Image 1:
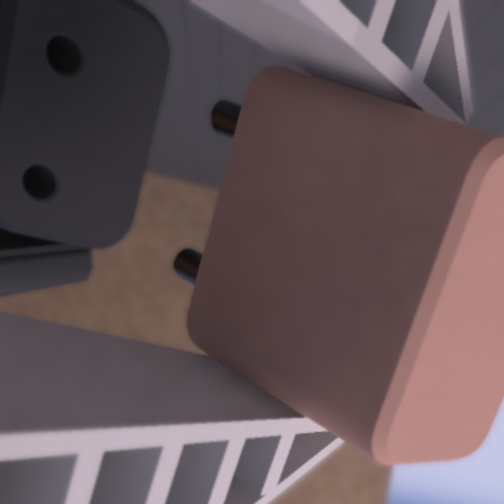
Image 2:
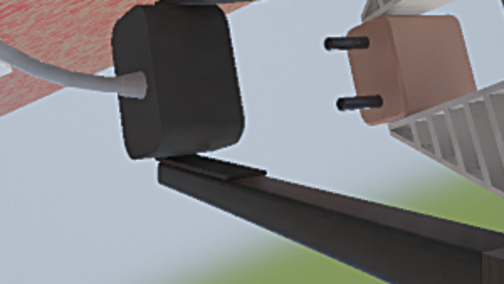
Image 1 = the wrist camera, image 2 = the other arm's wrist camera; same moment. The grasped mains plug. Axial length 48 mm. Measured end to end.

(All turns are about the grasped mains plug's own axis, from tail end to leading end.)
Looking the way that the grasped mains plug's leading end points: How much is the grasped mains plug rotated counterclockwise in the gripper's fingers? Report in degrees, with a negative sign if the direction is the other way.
+2
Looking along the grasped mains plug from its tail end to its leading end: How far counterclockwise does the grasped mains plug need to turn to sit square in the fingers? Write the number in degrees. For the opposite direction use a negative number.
-2
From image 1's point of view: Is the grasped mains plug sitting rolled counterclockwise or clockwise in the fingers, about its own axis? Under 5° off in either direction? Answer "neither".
neither
